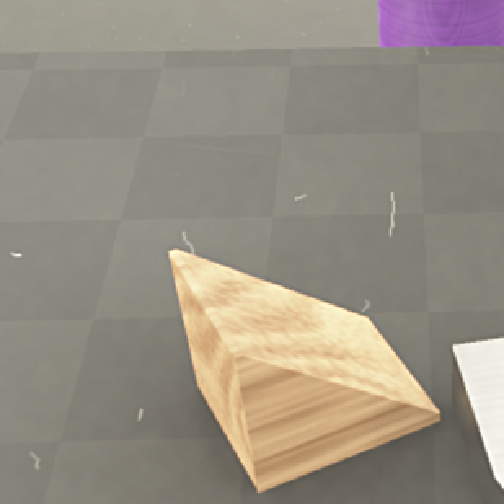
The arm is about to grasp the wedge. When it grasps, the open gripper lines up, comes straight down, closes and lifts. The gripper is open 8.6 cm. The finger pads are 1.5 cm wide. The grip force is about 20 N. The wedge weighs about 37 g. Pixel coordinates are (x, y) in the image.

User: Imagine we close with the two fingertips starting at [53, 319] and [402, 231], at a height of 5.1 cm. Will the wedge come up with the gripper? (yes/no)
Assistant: no
